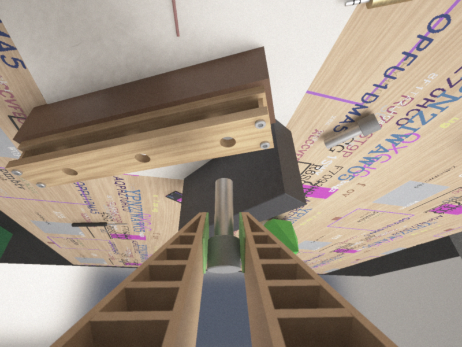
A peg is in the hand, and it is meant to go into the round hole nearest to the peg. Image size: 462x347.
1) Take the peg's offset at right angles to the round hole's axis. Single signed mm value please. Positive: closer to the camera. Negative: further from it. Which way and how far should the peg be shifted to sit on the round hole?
2.5
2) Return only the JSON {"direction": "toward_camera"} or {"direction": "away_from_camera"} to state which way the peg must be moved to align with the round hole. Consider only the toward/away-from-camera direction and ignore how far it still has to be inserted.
{"direction": "toward_camera"}
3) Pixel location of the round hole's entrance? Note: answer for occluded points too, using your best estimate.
(227, 142)
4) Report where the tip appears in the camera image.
(224, 182)
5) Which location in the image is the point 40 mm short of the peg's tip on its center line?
(223, 251)
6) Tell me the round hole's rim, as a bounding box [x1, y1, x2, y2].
[219, 136, 235, 147]
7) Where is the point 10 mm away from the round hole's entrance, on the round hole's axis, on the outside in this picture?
(227, 154)
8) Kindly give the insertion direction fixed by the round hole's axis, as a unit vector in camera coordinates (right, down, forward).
[-0.01, -0.84, 0.55]
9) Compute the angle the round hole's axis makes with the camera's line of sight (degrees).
49 deg
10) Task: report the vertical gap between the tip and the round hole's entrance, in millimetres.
29.1 mm
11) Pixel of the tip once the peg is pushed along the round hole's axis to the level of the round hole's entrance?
(224, 144)
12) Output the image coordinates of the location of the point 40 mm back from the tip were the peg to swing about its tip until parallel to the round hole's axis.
(223, 251)
